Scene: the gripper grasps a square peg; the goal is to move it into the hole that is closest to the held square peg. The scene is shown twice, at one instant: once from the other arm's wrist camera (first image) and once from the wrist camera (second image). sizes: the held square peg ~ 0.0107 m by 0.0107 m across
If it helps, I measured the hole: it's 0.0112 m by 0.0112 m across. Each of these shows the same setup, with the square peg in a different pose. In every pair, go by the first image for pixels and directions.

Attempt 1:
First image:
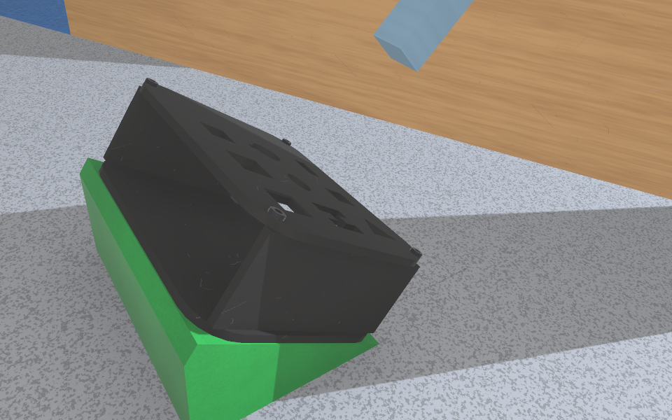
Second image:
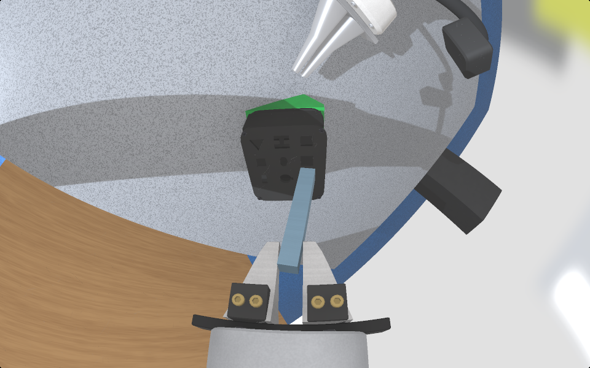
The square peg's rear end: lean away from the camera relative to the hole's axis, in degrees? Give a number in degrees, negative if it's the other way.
+7
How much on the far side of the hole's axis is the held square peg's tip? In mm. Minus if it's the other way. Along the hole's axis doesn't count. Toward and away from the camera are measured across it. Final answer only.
-3.3
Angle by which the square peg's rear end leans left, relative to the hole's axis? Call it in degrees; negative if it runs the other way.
-6
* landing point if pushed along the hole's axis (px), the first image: [297, 211]
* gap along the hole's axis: 50.4 mm

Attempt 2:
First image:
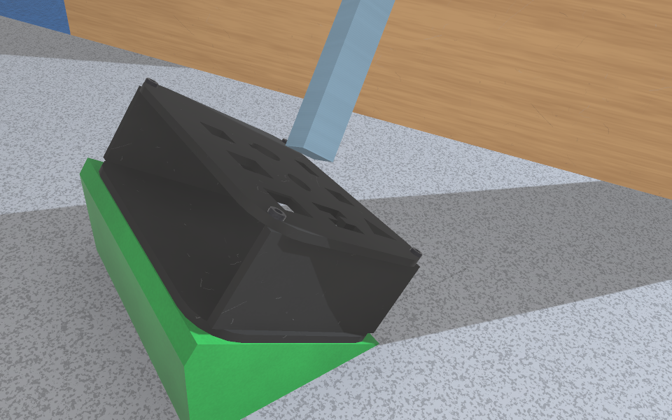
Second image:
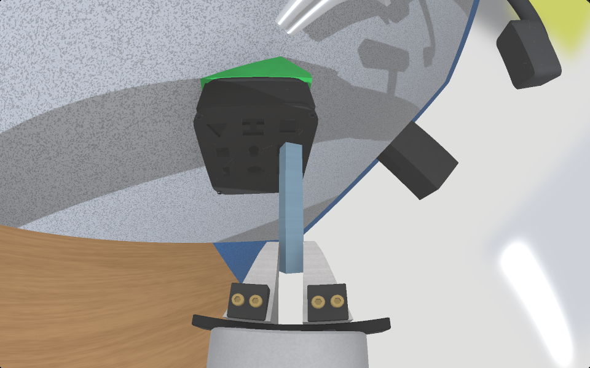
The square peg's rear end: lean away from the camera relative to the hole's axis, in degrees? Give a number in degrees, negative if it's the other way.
+16
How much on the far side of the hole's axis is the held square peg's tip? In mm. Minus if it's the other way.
+2.6
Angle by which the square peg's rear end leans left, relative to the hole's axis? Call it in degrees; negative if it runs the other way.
+10
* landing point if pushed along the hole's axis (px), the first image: [282, 196]
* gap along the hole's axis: 14.9 mm

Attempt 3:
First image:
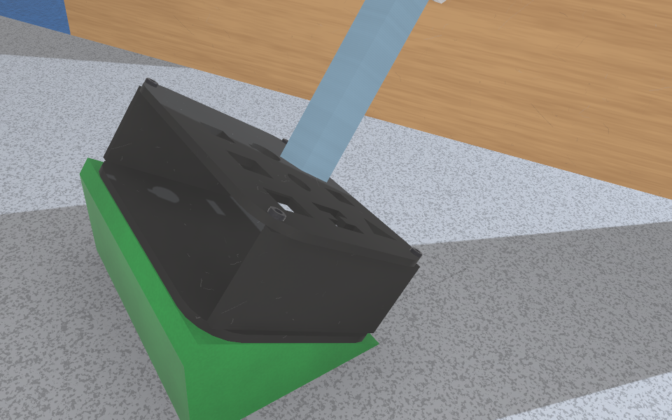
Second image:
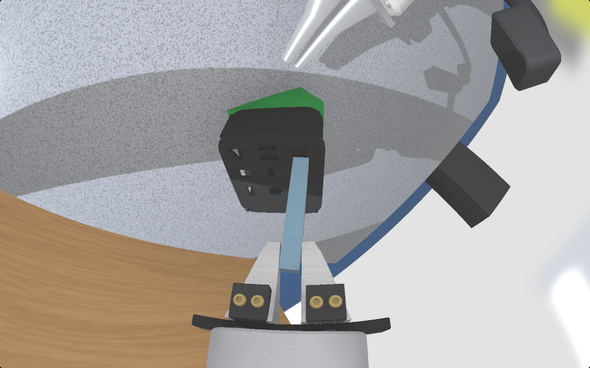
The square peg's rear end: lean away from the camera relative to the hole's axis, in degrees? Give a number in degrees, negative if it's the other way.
+6
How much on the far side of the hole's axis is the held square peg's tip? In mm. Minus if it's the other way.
-1.3
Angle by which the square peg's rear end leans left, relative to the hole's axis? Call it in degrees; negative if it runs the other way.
+2
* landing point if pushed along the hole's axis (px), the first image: [283, 201]
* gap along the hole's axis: 10.9 mm

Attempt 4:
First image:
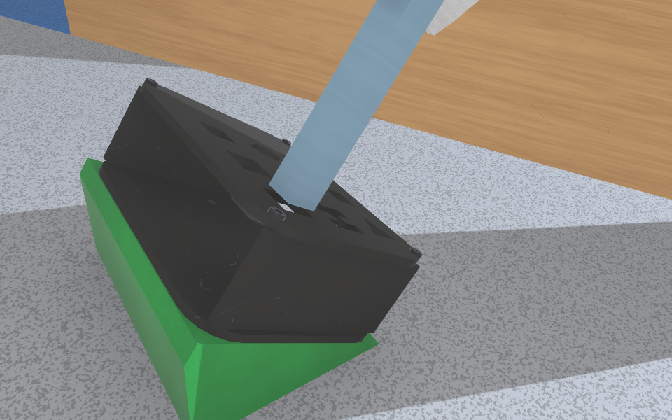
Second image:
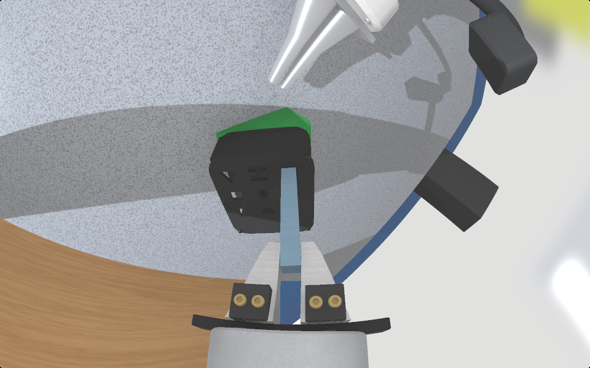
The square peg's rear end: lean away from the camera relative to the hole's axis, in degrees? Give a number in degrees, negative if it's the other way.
0
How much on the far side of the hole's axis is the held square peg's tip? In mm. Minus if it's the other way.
-0.1
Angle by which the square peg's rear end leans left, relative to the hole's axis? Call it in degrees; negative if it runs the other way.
0
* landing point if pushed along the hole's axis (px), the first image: [288, 202]
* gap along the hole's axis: 1.8 mm
